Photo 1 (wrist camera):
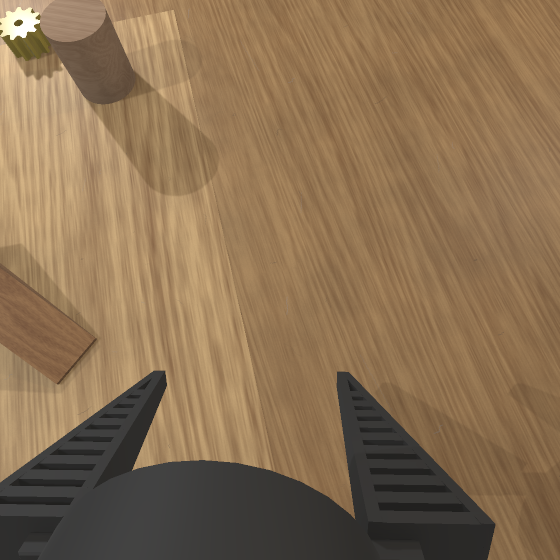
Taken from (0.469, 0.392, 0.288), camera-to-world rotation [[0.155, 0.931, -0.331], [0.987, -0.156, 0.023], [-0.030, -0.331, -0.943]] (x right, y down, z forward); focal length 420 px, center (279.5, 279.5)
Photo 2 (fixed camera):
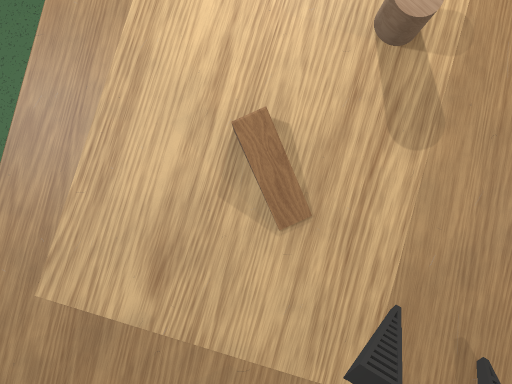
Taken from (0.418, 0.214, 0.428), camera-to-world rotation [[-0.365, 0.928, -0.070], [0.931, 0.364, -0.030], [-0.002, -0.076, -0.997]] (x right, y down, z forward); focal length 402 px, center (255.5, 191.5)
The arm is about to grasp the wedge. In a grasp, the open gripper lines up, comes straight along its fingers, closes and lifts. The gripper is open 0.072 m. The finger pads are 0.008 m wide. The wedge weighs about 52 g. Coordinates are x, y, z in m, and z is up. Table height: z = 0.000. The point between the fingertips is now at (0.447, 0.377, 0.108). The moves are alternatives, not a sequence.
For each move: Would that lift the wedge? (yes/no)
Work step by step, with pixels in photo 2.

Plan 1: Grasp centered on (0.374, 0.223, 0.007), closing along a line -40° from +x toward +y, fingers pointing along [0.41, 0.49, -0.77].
Open fingertips: (249, 203) and (309, 170)
Their height above the table: 0.007 m
Way in: clear.
The fingers overlap it by 0.018 m from their tips.
Width at the pads: 0.039 m
Once gripped, the pads press on it about 5° from head-on.
Weight: about 52 g
Center of mass: (266, 156)
The pads can hold that.
Answer: yes

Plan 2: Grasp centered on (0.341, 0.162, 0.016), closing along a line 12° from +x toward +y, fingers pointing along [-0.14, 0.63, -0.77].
Open fingertips: (231, 169) and (242, 101)
Their height above the table: 0.016 m
Way in: clear.
The fingers overlap it by 0.013 m from their tips.
They meet a corner or a slope.
That's too steep for friction to hold.
Answer: no

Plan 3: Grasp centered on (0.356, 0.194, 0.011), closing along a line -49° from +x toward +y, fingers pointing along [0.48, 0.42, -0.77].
Open fingertips: (228, 171) and (293, 148)
Their height above the table: 0.011 m
Way in: clear.
The fingers overlap it by 0.026 m from their tips.
Width at the pads: 0.039 m
Once gripped, the pads press on it head-on.
Weight: about 52 g
Center of mass: (266, 156)
The pads can hold that.
Answer: yes

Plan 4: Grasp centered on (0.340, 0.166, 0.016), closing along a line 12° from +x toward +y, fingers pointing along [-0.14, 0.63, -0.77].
Open fingertips: (235, 168) and (246, 101)
Their height above the table: 0.016 m
Way in: clear.
The fingers overlap it by 0.020 m from their tips.
They meet a corner or a slope.
That's too steep for friction to hold.
Answer: no

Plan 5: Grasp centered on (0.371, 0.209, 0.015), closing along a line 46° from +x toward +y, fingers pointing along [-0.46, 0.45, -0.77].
Open fingertips: (254, 147) and (283, 210)
Their height above the table: 0.015 m
Way in: a finger hits the wedge at (241, 145).
Answer: no

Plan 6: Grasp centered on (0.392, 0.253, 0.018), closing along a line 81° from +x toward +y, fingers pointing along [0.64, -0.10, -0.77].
Open fingertips: (271, 195) and (332, 230)
Their height above the table: 0.018 m
Way in: clear.
Between the pads: nothing. They close 0.003 m to the side of it.
Answer: no
